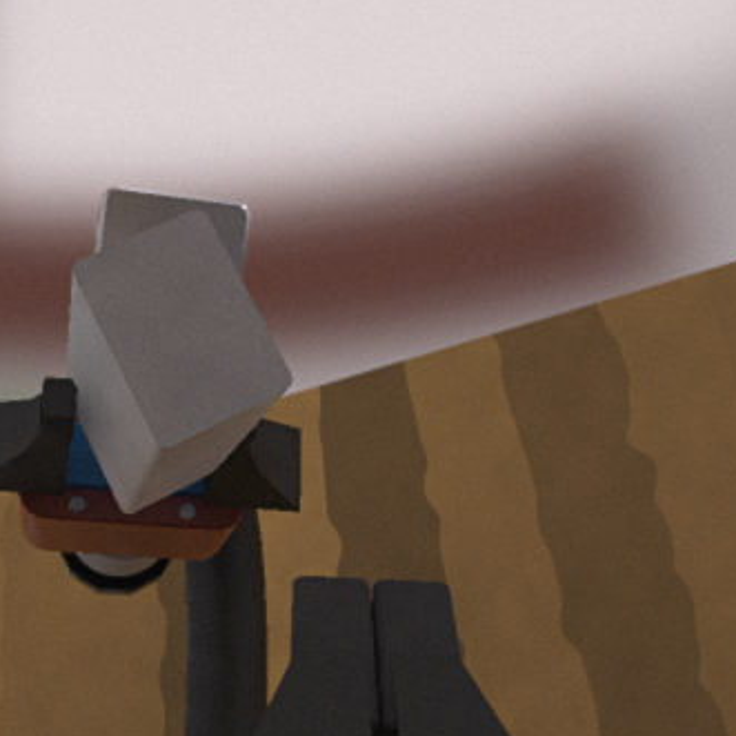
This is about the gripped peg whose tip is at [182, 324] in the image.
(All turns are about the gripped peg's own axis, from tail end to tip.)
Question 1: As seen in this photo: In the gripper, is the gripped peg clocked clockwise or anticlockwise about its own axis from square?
anticlockwise
